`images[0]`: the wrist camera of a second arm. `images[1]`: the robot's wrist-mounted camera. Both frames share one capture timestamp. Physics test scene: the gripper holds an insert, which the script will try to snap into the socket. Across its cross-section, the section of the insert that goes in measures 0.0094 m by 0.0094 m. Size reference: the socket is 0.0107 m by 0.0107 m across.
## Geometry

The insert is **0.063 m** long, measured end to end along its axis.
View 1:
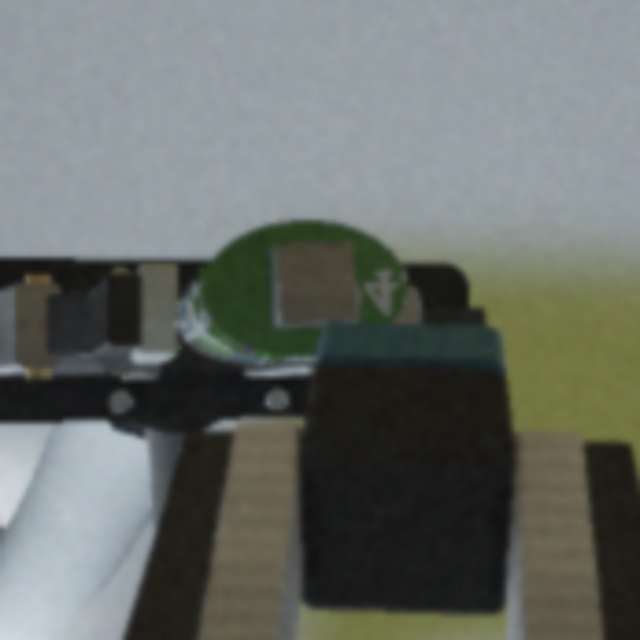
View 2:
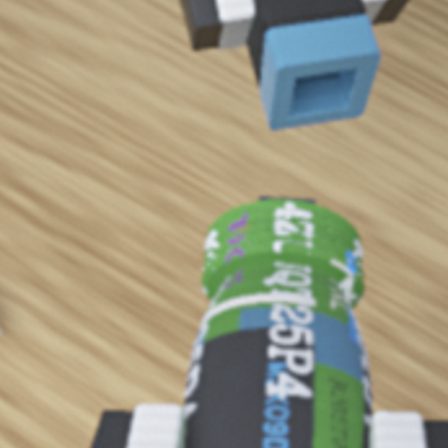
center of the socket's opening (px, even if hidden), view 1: (410, 405)
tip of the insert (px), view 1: (317, 282)
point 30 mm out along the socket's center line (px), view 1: (414, 292)
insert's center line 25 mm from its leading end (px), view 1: (280, 301)
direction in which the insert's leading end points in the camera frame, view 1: [0.26, -0.05, -0.97]
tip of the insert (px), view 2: (285, 220)
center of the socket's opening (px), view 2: (322, 93)
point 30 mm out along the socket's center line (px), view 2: (369, 247)
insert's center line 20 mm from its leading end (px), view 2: (282, 294)
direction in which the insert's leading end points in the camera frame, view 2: [0.04, -0.69, 0.72]
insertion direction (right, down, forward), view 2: [-0.23, -0.93, 0.30]
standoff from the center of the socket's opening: 20.1 mm
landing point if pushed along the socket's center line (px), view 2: (258, 120)
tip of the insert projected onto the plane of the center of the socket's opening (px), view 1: (299, 358)
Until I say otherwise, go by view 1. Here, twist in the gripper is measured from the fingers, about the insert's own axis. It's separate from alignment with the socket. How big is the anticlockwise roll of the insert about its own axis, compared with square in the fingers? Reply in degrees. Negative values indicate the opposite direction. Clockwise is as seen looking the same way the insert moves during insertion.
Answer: -3
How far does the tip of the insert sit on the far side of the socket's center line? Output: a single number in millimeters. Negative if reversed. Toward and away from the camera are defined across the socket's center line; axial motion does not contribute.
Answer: -3.6
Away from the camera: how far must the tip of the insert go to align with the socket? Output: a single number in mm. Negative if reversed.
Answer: 3.6
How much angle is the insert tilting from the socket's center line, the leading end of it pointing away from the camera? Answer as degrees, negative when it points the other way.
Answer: -30
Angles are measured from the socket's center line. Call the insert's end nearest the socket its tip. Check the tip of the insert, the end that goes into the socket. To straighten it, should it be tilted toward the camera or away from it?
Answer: Away from it
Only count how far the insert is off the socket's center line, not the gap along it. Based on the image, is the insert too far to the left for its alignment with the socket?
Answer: Yes
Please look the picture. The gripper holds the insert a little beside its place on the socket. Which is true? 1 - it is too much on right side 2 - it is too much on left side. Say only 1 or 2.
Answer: 2
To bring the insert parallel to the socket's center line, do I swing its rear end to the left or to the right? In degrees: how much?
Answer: 13 degrees right
